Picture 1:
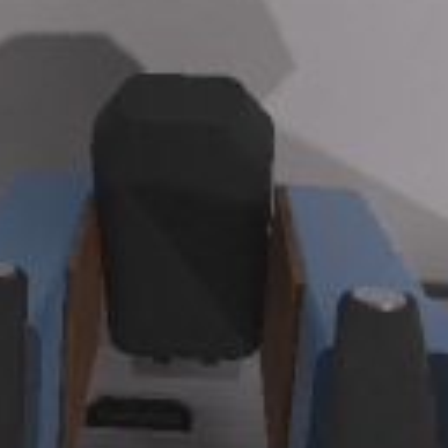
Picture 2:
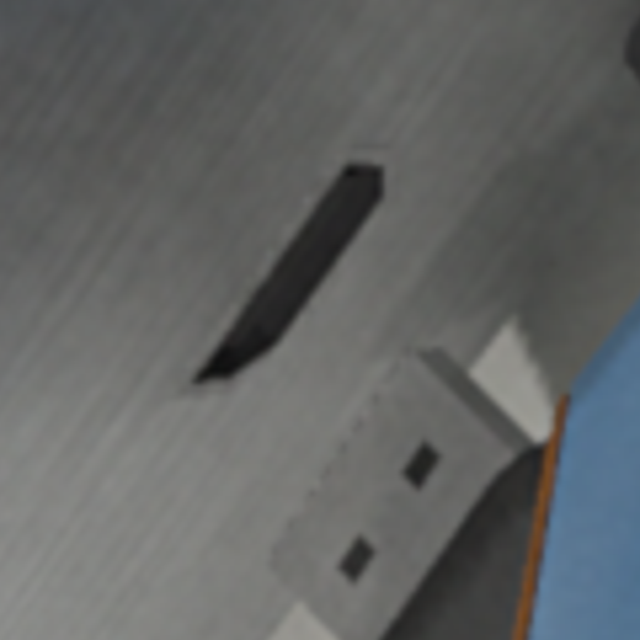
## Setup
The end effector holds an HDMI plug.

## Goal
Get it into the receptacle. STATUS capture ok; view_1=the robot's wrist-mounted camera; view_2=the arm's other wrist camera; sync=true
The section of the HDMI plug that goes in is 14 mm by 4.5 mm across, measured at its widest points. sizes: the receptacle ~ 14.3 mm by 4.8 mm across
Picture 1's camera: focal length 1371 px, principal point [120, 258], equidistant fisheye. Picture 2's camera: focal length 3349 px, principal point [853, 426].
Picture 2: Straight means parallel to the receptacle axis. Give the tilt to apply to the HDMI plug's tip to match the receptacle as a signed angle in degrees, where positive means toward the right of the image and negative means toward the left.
+2.7°
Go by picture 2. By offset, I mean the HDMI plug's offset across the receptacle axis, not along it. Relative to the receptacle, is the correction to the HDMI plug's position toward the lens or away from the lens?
Toward the lens
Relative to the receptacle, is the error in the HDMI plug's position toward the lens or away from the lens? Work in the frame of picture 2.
Away from the lens
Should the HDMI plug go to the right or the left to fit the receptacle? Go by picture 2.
It should go to the right.
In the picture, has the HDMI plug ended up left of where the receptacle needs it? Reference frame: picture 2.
Yes
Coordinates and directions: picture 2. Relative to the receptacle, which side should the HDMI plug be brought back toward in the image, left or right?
Right
